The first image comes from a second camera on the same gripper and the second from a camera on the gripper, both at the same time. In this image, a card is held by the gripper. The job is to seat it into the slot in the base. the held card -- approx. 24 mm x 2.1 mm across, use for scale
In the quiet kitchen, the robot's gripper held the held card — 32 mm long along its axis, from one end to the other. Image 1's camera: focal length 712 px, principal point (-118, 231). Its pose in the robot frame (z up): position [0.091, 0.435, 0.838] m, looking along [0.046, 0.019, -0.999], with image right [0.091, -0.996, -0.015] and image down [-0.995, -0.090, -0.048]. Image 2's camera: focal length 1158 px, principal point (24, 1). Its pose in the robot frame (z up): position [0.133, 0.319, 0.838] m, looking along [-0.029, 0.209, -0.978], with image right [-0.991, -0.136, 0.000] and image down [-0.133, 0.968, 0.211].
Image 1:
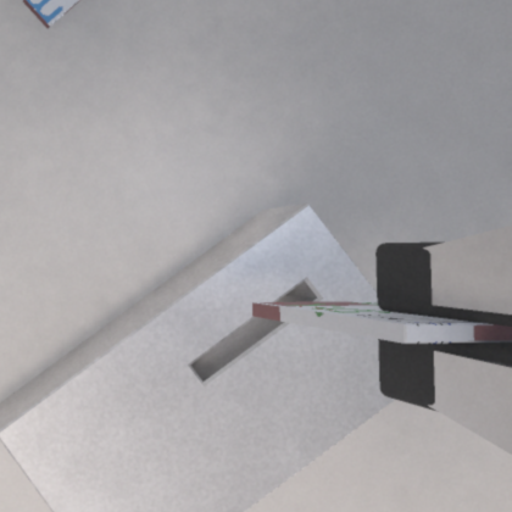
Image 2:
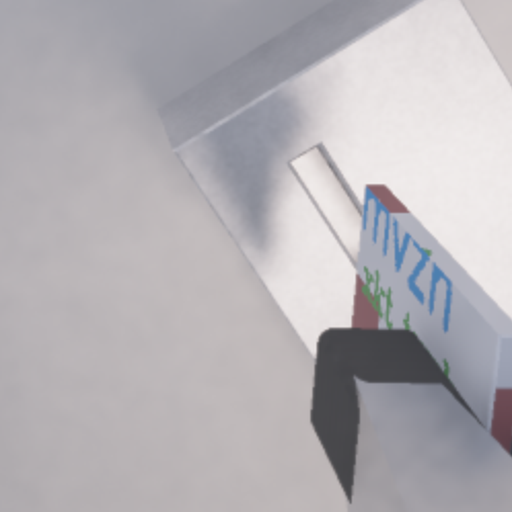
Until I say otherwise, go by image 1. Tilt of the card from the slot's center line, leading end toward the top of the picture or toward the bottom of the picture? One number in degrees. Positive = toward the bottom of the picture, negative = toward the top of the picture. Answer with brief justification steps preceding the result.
Leading end at (329, 308)
30 mm back along its center line: (499, 330)
If it were straight, that would be at (494, 324)
The difference has a component of 5.3 px toward the bottom of the picture
At about 8.99 px/mm, that's 5.3 / 8.99 = 0.6 mm
Its tail end leans asin(0.6 / 30) = 1° that way, so its leading end points toward the top of the picture
Answer: -1

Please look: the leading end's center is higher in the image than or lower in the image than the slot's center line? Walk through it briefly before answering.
Leading end at (329, 308), slot at (255, 331)
Gap along the axis ≈ 18.5 mm
Pushed straight in, it lands at (266, 302)
Its miss has a component of 30.6 px toward the top of the picture
Scale that way ≈ 5.59 px/mm
Offset = 30.6 / 5.59 = 5.5 mm
Answer: Higher

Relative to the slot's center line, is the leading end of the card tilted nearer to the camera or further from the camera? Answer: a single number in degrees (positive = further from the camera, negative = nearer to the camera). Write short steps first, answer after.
If it were straight, the card would be seen about 31° from end-on
It's seen about 32° from end-on
Its tail end leans 32 - 31 = 1° further from the camera, so its leading end points nearer to the camera
Answer: -1

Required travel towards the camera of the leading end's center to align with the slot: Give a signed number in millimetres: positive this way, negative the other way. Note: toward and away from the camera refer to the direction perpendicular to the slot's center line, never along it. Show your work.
Image 1: leading end at (329, 308), slot at (255, 331)
Image 2: leading end at (363, 294), slot at (360, 240)
Let g be the gap along the axis, d the offset away from image 1's camera, and s the offset downward in image 1
s ≈ -5.5 mm
In image 1 it looks 9.4 mm out along the axis: 0.45 g + 0.89 d + 0.04 s = 9.4
In image 2 it looks 4.6 mm out along the axis: 0.48 g - 0.62 d + 0.63 s = 4.6
Solving: g = 18.6 mm, d = 1.4 mm
Answer: 1.4

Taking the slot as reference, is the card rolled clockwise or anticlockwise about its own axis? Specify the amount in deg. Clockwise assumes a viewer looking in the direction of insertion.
35 degrees clockwise

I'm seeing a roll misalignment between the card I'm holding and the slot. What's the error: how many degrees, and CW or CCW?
35° CW
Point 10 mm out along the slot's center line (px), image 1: (286, 337)
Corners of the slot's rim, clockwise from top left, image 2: (292, 163), (320, 147), (427, 315), (400, 331)
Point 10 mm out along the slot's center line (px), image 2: (386, 278)
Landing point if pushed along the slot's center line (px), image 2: (318, 222)

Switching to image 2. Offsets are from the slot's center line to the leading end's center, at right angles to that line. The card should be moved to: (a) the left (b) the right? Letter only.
b
